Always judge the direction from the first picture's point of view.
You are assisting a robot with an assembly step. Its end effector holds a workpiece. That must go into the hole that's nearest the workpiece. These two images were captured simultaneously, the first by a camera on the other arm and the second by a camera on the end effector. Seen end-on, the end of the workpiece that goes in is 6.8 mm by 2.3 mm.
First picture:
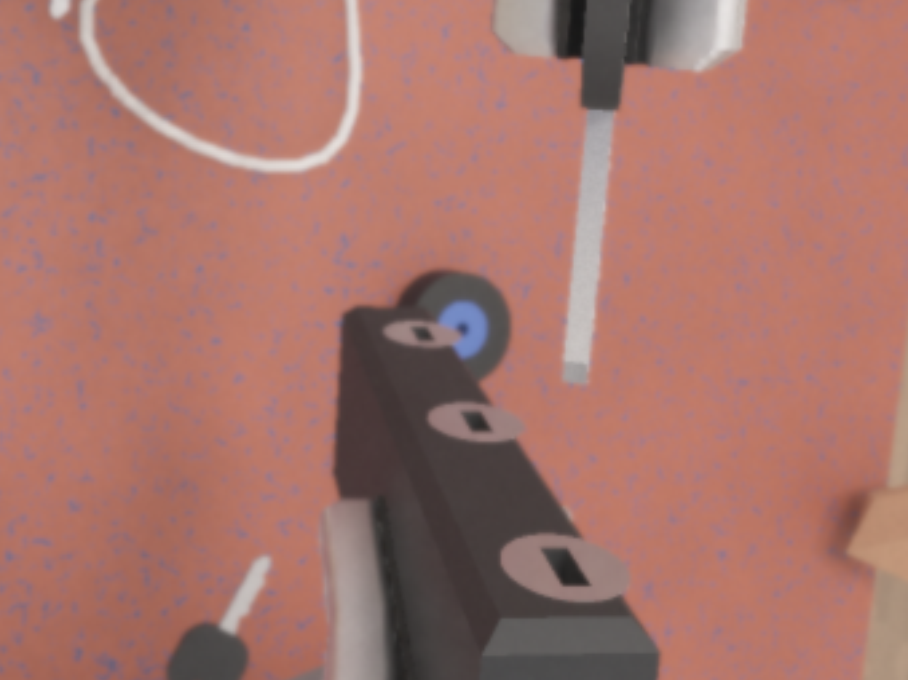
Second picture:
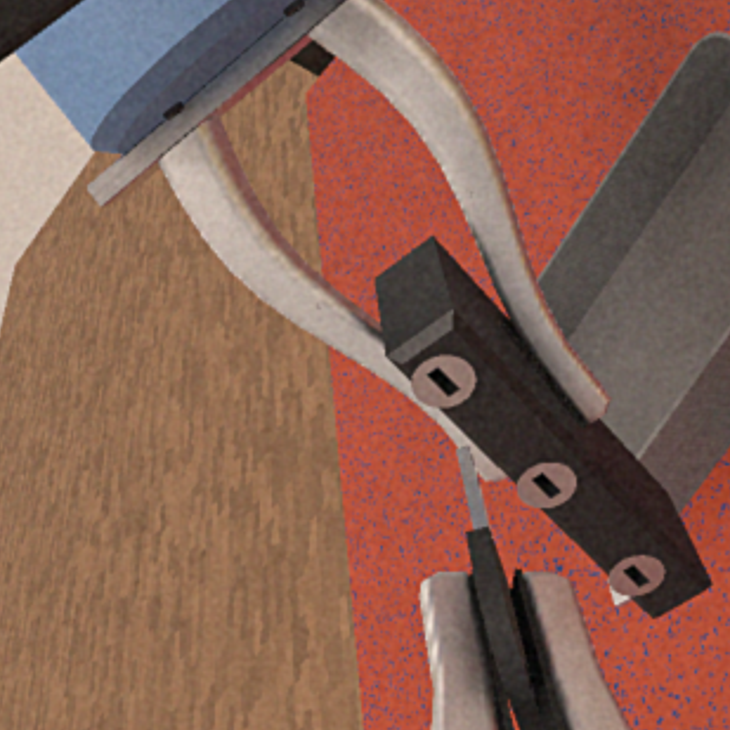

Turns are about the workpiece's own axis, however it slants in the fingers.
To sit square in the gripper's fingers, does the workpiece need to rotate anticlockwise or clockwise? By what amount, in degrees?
21° clockwise
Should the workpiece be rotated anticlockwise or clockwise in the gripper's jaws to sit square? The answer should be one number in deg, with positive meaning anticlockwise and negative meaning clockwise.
-21
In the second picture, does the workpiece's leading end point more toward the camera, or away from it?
Away
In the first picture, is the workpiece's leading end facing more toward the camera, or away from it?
Away
